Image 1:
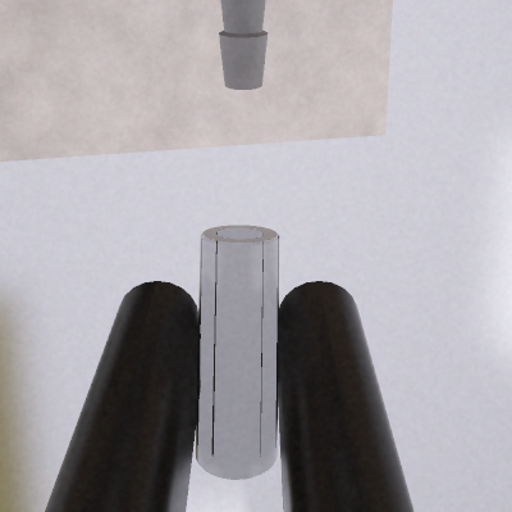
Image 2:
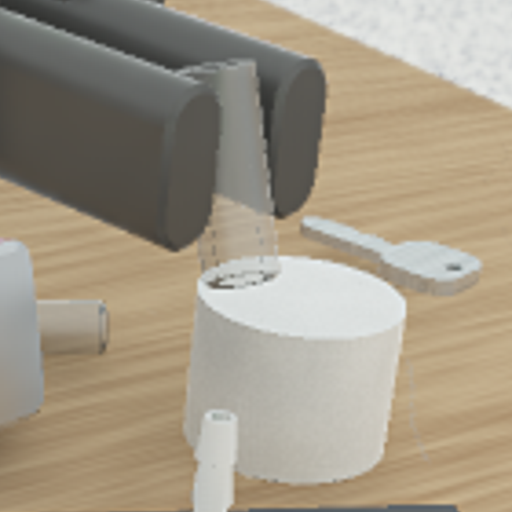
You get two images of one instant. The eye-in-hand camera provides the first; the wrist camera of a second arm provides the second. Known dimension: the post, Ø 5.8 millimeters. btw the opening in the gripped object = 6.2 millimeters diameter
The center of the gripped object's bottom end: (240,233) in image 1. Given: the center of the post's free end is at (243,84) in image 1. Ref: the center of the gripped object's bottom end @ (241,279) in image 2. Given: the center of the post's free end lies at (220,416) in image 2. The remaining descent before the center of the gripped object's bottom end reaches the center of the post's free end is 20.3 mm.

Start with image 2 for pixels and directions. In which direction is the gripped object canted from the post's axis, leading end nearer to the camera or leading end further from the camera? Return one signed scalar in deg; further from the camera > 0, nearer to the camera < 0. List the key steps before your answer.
If it were straight, the gripped object would be seen about 69° from end-on
It's seen about 80° from end-on
Its tail end leans 80 - 69 = 11° further from the camera, so its leading end points nearer to the camera
=> -11
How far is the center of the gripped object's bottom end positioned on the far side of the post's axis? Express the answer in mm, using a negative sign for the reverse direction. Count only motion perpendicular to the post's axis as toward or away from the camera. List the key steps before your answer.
Image 2: leading end at (241,279), post at (220,416)
Image 1: leading end at (240,233), post at (243,84)
Let g be the gap along the axis, d the offset away from image 2's camera, and s the offset to the right in image 2
s ≈ 0.7 mm
In image 2 it looks 17.9 mm out along the axis: 0.91 g + 0.42 d = 17.9
In image 1 it looks -0.5 mm across the axis (right is positive): 0.77 d + 0.64 s = -0.5
Solving: g = 20.2 mm, d = -1.2 mm
=> -1.2
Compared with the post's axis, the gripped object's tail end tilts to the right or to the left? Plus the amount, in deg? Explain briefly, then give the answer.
Leading end at (241,279)
20 mm back along its center line: (221,122)
If it were straight, that would be at (259,128)
The difference has a component of 37.7 px to the left
At about 7.84 px/mm, that's 37.7 / 7.84 = 4.8 mm
Its tail end leans asin(4.8 / 20) = 14° that way, so its leading end points to the right
=> Left, 14°
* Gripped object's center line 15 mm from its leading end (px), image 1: (238,353)
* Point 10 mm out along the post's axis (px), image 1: (243,163)
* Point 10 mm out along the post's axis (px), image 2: (228,348)
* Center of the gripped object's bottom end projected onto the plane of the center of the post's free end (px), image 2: (225,421)
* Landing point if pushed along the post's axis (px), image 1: (239,81)
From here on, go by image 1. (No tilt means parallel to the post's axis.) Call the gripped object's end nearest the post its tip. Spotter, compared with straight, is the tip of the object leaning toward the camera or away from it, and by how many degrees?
Away from the camera, 17°
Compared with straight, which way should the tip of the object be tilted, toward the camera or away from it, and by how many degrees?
Toward the camera, 17°
